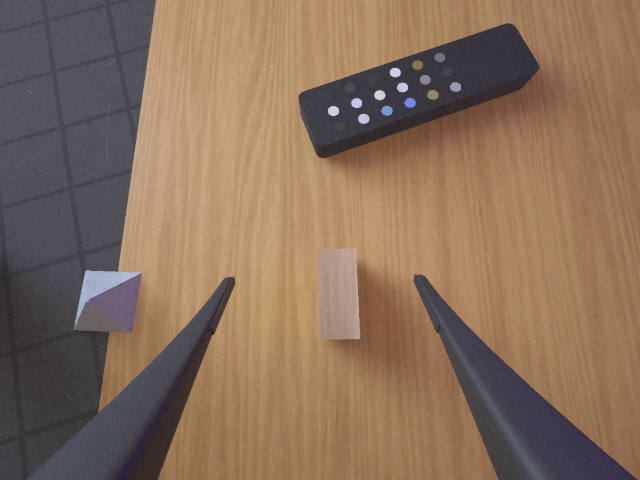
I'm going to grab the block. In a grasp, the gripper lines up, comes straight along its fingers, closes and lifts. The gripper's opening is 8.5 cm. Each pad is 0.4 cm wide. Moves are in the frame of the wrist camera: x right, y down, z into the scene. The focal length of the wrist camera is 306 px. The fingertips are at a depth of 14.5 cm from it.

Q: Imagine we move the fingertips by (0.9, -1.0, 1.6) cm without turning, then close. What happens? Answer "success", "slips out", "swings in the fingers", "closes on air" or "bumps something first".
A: closes on air
